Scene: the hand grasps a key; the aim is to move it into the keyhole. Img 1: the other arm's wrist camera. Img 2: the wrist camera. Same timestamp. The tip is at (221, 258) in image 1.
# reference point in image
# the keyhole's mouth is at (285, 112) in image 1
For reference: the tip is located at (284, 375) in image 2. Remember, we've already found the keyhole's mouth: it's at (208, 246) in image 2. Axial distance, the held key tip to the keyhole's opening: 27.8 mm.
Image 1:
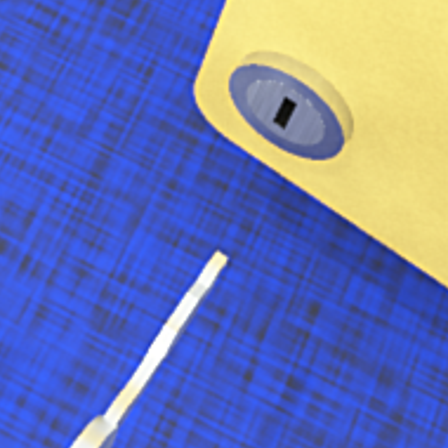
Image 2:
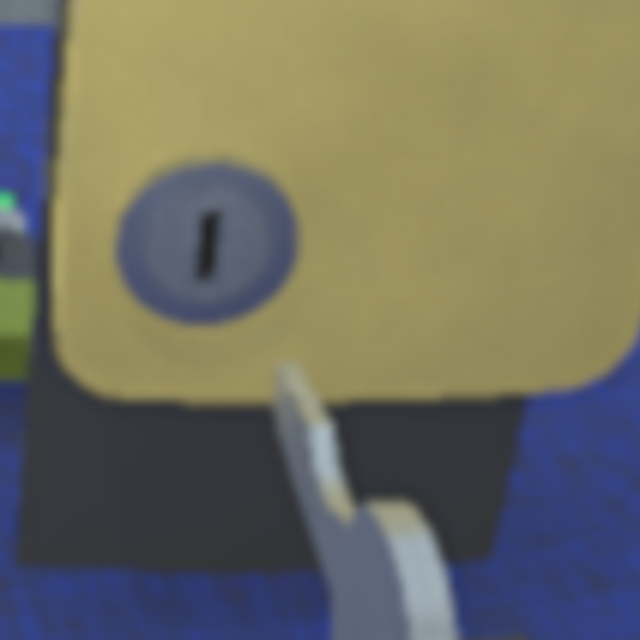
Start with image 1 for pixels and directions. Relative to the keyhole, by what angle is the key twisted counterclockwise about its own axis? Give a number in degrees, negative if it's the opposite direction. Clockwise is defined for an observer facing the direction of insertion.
3
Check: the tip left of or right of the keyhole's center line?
right
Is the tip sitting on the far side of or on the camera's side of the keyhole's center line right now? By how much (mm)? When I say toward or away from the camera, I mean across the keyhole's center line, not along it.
far side, 1 mm
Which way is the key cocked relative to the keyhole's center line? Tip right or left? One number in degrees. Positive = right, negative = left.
-1
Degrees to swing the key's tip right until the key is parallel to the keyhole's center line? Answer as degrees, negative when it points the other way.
1
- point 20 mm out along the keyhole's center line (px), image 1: (222, 199)
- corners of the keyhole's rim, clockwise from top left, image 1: (285, 95), (297, 103), (284, 129), (272, 121)
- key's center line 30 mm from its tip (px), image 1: (119, 411)
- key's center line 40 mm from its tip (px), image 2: (373, 620)
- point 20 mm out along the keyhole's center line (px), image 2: (227, 325)
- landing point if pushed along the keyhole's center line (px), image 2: (249, 260)
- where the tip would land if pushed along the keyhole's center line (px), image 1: (308, 134)
